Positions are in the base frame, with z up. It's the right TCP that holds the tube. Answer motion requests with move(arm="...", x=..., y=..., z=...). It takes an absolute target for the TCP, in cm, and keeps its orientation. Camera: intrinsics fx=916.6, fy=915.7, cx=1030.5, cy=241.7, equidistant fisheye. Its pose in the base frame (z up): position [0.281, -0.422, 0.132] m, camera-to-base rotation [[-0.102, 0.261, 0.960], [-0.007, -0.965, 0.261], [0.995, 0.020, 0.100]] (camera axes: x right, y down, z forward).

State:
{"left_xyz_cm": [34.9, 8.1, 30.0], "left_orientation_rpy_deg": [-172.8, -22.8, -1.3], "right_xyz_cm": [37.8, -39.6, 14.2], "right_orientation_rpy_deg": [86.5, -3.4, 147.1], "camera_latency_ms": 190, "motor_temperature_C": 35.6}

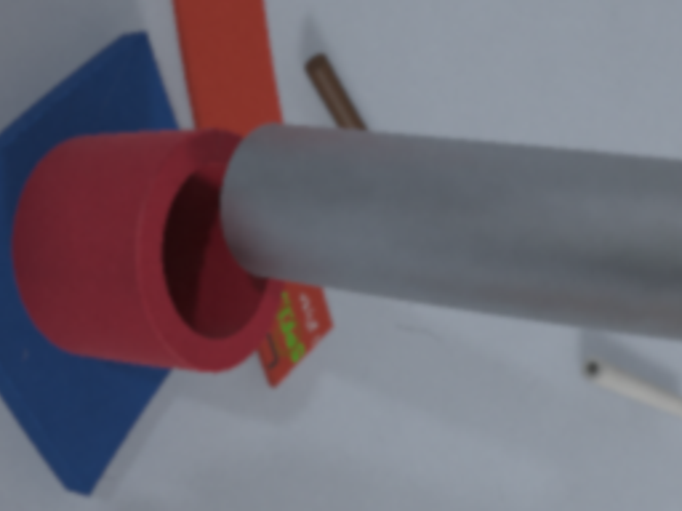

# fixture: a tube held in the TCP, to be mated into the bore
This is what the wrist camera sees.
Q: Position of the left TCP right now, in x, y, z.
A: [34.9, 8.1, 30.0]

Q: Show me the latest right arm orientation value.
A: [86.5, -3.4, 147.1]

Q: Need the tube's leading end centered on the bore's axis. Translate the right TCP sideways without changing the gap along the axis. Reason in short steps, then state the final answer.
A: Now at [37.8, -39.6, 14.2]
Move by [-0.1, -0.7, 0.0]
x: 37.8 - 0.1 = 37.7
y: -39.6 - 0.7 = -40.3
z: 14.2 + 0.0 = 14.2
Answer: move(arm="right", x=37.7, y=-40.3, z=14.2)
